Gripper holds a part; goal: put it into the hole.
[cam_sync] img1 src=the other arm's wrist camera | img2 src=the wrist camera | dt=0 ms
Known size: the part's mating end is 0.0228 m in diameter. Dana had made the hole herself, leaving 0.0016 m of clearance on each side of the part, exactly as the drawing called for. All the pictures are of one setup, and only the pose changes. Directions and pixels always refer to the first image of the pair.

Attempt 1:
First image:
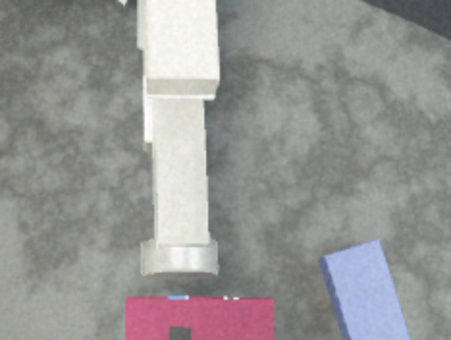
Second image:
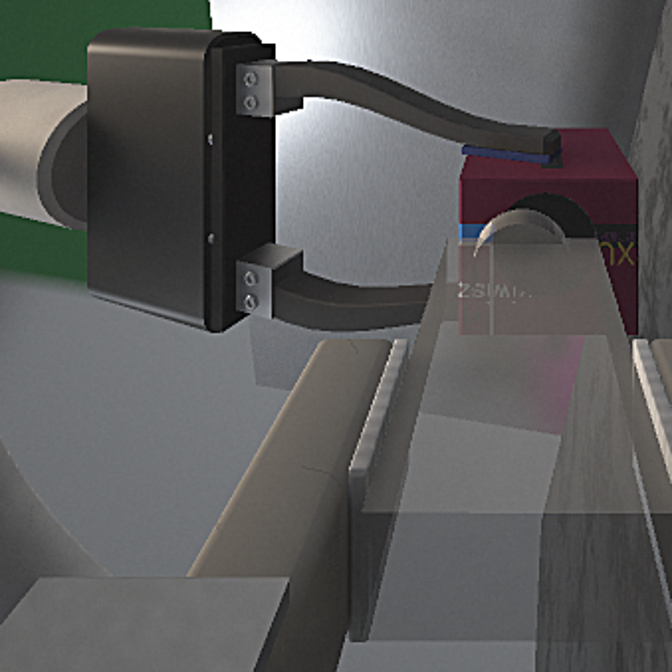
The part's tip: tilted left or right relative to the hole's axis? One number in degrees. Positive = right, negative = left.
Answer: 1
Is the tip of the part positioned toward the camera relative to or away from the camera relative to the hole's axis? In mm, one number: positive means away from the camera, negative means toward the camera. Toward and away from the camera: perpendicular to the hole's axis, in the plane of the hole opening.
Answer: -6
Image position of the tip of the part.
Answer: (179, 276)
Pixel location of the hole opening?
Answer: (182, 303)
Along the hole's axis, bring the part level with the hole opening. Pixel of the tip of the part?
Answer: (180, 302)

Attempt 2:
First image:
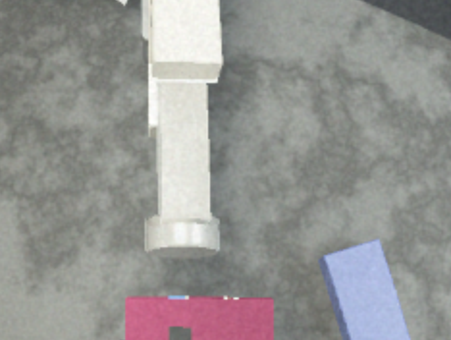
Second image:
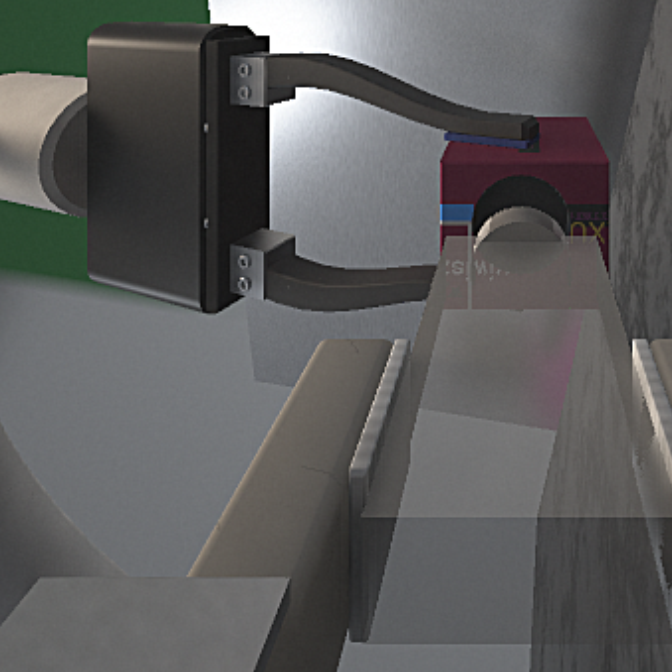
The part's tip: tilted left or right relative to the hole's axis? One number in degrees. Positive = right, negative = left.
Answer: 0
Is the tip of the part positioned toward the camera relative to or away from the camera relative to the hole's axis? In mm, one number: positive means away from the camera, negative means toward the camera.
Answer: 0
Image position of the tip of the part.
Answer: (182, 252)
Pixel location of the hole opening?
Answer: (182, 303)
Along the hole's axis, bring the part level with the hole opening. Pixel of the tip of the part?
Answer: (182, 303)

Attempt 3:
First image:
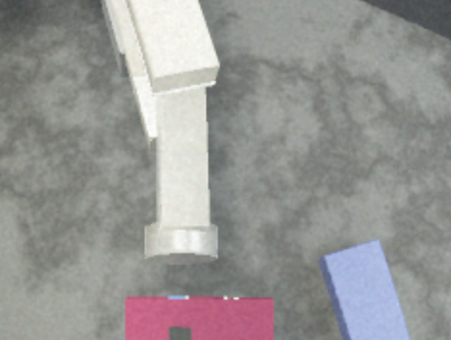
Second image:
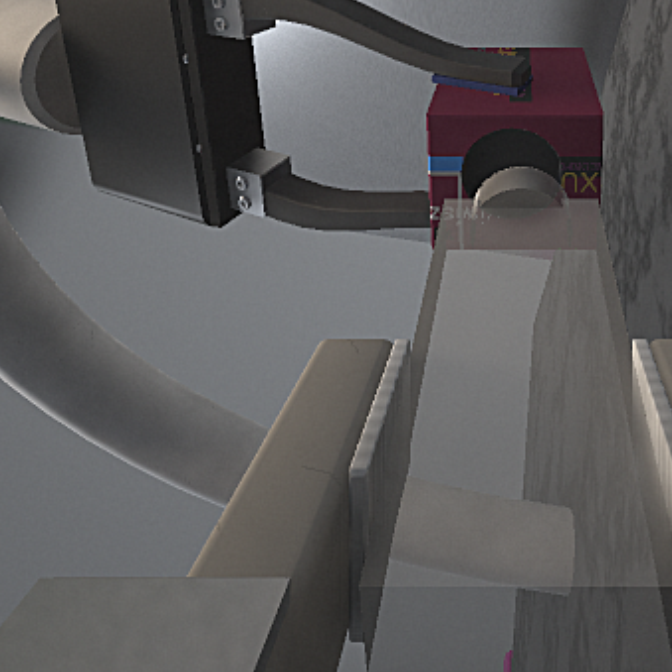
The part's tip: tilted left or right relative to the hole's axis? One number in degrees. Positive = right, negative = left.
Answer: 0
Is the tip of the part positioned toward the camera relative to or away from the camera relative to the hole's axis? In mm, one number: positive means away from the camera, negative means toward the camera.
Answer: 2
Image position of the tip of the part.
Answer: (181, 259)
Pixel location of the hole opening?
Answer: (182, 303)
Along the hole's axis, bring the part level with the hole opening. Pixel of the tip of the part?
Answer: (181, 304)

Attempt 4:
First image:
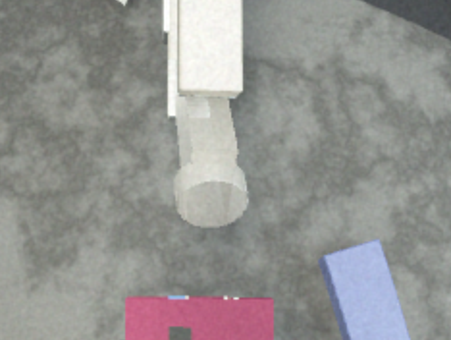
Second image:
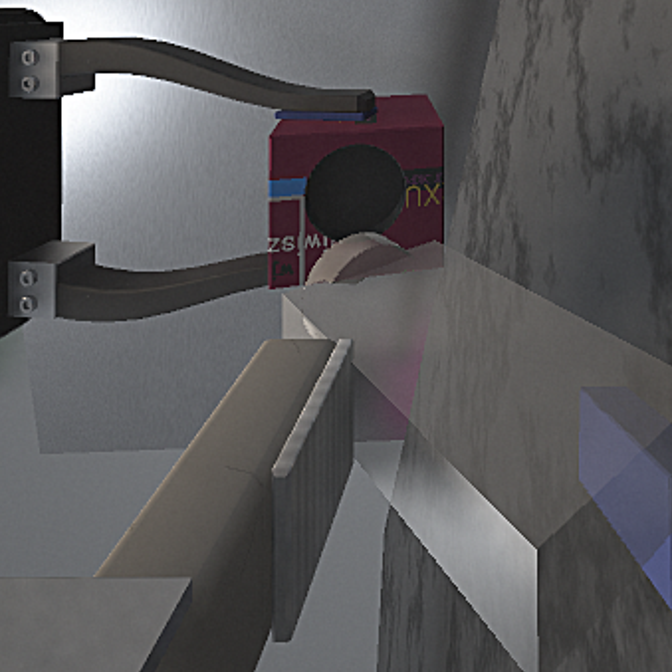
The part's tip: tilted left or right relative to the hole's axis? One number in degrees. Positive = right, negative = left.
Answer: 4
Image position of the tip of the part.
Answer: (212, 205)
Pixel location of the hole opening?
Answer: (182, 303)
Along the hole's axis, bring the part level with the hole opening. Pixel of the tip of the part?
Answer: (213, 304)
